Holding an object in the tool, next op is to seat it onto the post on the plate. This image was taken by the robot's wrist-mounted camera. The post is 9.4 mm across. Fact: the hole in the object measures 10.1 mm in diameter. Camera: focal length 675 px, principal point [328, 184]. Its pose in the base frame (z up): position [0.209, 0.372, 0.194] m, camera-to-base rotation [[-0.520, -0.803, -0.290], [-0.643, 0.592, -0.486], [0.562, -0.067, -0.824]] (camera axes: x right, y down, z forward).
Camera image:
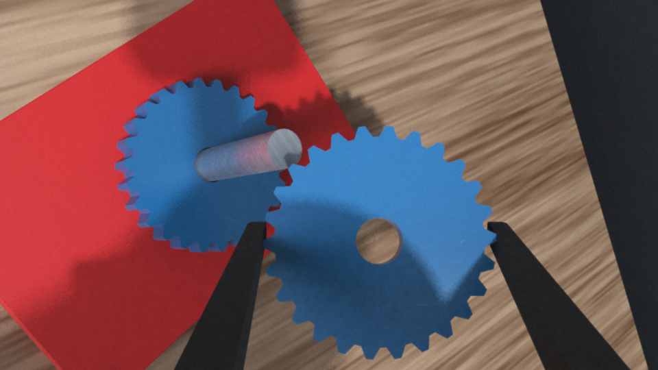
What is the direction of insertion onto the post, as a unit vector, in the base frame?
[0.00, 0.00, -1.00]
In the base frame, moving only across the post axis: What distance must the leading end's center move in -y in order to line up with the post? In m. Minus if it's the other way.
0.002
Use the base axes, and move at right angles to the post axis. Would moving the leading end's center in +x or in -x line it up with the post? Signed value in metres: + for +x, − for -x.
0.026
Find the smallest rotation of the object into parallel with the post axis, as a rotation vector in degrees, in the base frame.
[26, -22, 0]
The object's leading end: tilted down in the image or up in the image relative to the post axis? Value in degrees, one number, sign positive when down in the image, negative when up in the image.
4
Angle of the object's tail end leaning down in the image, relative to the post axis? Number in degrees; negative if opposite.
-4
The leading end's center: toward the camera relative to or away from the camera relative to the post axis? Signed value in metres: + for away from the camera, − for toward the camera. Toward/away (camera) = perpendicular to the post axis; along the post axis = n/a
0.012
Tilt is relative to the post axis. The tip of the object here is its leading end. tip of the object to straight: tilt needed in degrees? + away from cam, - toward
-34°
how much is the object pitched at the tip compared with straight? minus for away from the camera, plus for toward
-34°
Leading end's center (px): [376, 241]
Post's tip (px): [285, 148]
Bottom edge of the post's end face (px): [287, 168]
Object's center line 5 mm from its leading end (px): [378, 240]
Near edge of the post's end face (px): [267, 149]
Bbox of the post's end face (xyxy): [267, 128, 302, 168]
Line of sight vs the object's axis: 4 deg
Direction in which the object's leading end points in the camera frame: [0.00, 0.09, 1.00]
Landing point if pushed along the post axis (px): [336, 240]
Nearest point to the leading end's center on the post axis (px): [322, 140]
